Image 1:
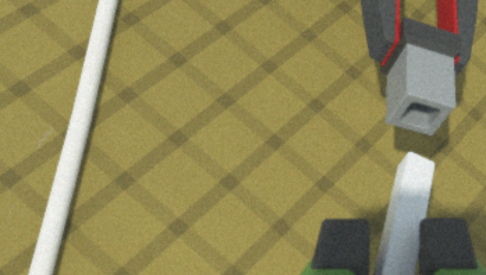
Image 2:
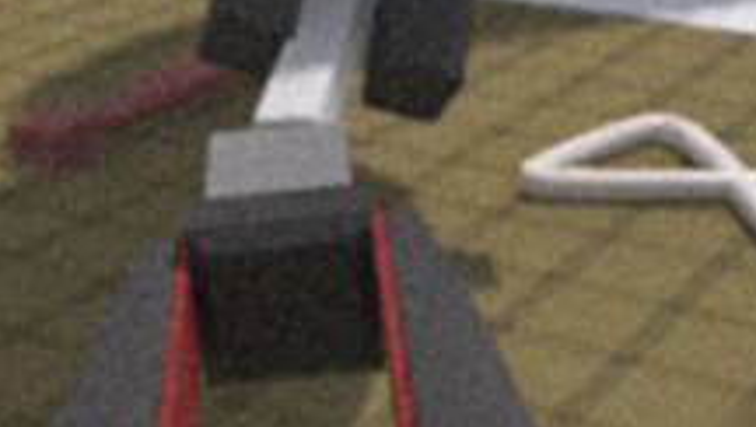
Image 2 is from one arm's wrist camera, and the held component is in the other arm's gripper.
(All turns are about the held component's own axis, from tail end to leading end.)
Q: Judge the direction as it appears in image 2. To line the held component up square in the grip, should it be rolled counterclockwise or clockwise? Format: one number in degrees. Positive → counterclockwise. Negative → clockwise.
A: -25
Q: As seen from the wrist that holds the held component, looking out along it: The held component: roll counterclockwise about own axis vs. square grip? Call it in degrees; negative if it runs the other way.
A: -25
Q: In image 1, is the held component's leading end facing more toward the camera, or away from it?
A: Away
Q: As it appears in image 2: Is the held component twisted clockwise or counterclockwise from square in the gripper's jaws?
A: Counterclockwise
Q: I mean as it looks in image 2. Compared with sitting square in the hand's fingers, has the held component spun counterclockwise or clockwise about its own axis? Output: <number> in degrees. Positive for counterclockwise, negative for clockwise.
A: +25
